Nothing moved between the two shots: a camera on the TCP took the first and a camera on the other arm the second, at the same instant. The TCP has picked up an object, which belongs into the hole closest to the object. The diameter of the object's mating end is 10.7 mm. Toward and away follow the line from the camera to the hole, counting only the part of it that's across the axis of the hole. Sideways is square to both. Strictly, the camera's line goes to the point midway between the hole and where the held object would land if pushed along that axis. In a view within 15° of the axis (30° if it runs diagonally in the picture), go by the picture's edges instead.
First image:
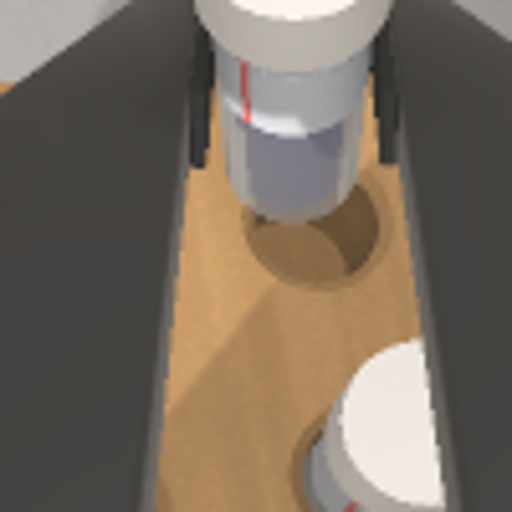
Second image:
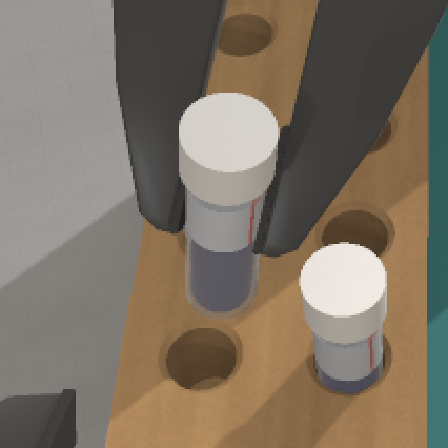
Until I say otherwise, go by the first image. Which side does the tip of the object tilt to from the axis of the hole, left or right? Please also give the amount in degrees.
Right, 7.7°
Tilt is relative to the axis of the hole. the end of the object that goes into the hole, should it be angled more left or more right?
left
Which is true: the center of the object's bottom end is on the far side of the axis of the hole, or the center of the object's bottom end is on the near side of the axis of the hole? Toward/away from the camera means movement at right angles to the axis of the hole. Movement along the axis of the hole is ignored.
Near side
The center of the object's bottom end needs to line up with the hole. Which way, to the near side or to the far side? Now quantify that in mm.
Far side, 3.4 mm
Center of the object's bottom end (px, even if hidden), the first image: [292, 164]
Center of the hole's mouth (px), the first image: [318, 219]
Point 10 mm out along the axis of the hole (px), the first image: [336, 183]
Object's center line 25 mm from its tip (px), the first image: [292, 34]
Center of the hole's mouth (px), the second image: [200, 355]
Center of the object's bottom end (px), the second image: [220, 291]
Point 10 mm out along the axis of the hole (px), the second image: [193, 322]
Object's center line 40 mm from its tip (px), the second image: [228, 135]
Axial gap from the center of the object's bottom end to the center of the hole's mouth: 18.2 mm
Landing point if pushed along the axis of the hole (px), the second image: [233, 352]
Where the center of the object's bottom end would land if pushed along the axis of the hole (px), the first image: [262, 232]
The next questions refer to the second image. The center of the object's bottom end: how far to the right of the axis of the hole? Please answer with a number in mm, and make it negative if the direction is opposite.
+5.2
